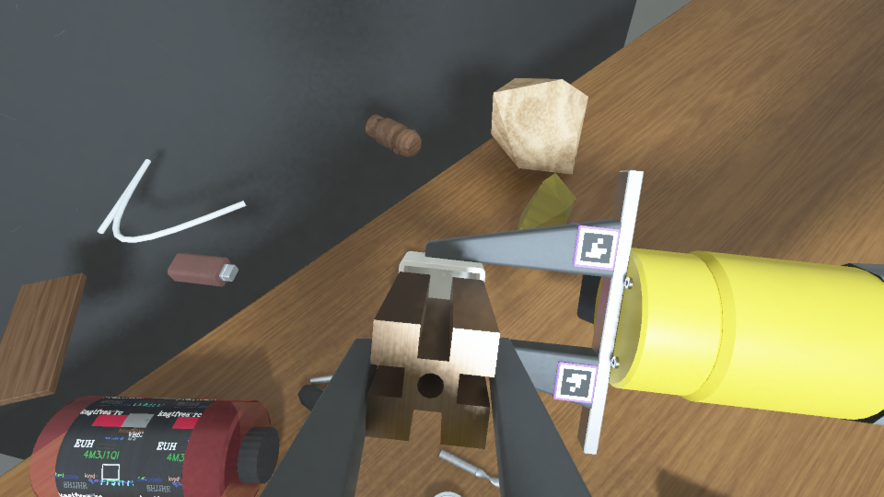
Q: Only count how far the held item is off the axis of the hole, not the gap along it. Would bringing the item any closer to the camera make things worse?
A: Yes

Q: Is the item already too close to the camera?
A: Yes

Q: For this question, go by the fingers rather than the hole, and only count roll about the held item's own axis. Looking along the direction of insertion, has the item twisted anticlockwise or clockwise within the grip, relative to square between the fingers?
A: clockwise
